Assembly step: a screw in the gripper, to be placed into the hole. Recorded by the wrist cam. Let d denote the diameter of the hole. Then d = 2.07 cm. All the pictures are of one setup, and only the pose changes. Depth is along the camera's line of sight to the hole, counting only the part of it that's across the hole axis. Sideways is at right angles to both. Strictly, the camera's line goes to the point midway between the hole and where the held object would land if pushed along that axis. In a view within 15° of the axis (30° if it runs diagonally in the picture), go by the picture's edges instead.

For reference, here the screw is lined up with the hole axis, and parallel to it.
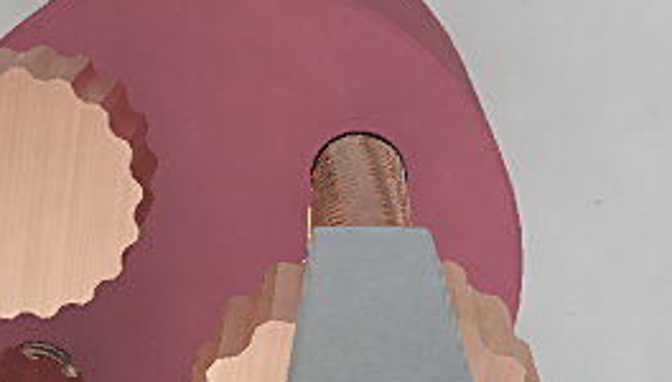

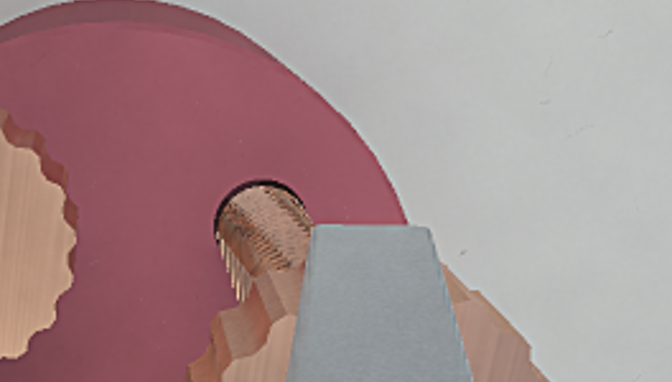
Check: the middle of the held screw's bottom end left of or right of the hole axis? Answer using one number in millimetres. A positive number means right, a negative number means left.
0
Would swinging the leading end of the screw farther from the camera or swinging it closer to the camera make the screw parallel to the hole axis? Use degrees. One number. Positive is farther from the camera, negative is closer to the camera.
0.1

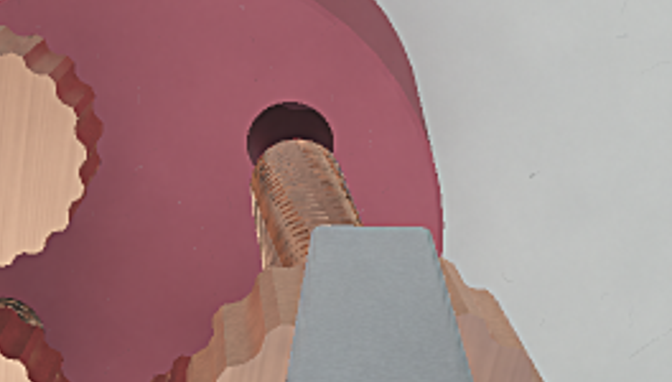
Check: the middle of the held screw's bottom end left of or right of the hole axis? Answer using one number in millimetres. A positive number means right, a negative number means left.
2
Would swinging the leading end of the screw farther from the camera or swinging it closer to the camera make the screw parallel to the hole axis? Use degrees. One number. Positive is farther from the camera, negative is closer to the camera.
-1.4

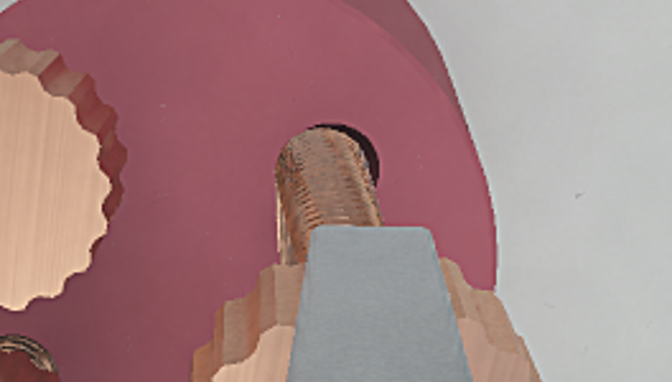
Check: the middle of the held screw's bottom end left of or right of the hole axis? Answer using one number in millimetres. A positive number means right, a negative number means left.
-2
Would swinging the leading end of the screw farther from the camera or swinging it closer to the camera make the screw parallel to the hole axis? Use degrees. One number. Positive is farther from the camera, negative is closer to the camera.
0.4

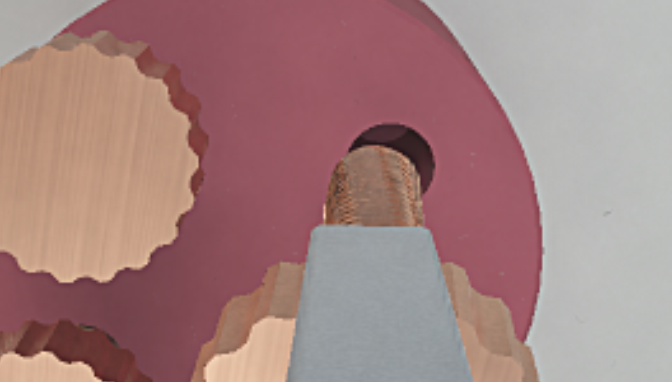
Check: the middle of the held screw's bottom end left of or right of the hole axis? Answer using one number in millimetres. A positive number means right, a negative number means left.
-4
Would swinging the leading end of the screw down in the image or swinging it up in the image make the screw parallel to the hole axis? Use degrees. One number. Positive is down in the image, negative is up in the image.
2.3

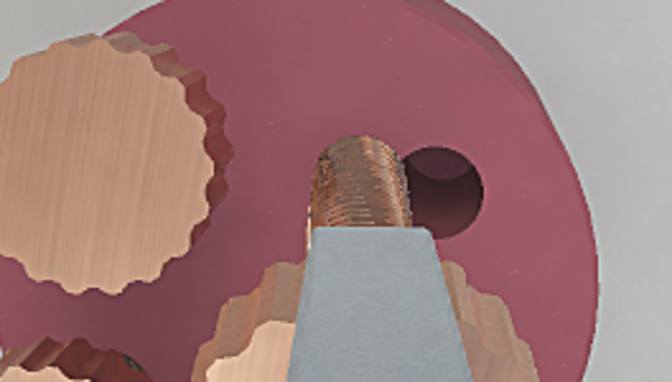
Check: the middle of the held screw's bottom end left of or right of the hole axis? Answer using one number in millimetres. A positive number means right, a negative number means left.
-16
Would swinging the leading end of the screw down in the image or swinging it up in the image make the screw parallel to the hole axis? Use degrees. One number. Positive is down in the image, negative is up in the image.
7.5

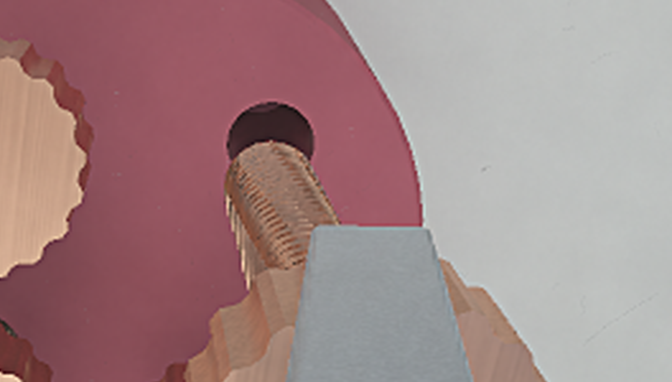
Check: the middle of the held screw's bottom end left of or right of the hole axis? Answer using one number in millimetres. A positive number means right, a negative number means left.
-2

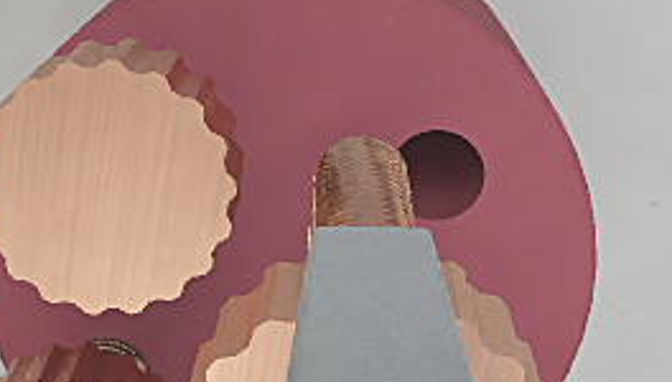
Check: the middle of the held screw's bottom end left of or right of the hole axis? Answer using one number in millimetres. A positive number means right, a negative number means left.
-16
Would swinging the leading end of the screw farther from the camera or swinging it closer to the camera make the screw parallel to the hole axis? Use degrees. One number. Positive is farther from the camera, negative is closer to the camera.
0.0
